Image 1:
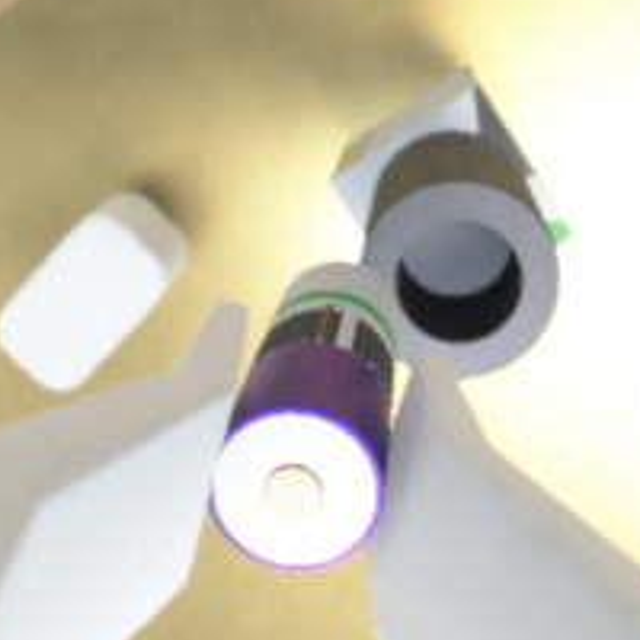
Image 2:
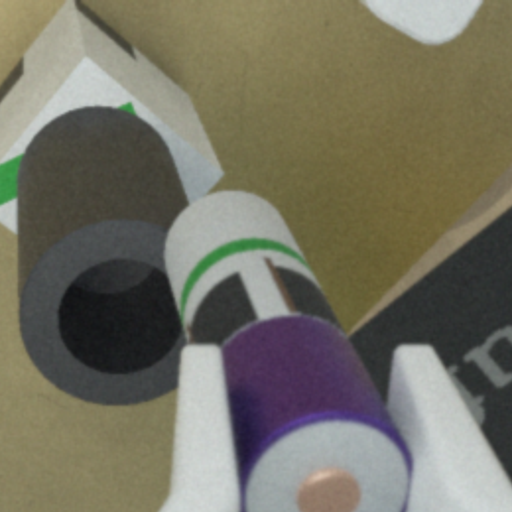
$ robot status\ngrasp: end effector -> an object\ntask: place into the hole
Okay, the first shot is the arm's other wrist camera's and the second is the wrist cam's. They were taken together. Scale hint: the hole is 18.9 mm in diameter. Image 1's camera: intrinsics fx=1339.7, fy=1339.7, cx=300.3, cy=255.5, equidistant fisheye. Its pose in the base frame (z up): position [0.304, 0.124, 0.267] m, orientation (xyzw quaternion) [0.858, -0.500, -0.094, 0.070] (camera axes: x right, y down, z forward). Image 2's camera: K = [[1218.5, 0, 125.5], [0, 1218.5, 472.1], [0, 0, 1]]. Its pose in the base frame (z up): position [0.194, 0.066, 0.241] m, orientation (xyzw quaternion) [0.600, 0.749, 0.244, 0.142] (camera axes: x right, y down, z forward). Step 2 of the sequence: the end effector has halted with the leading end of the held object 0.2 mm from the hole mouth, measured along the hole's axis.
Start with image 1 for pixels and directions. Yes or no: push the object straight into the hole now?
No. Move the object 17.5 mm right and 5.9 mm up in the image. Then slide it straight in.
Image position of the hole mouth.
(459, 282)
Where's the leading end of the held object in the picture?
(339, 319)
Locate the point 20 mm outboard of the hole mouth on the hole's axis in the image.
(462, 317)
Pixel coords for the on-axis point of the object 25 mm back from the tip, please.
(325, 370)
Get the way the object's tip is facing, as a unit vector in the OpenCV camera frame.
[0.10, -0.22, 0.97]
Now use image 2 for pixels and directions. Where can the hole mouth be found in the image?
(121, 318)
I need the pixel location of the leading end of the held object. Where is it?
(226, 250)
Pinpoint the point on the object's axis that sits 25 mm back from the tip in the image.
(257, 323)
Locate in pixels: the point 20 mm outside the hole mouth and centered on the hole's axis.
(132, 381)
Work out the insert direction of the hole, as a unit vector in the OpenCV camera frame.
[-0.08, -0.54, 0.84]
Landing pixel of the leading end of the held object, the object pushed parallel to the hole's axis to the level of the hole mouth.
(226, 250)
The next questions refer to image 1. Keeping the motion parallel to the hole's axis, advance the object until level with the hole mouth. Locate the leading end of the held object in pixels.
(339, 318)
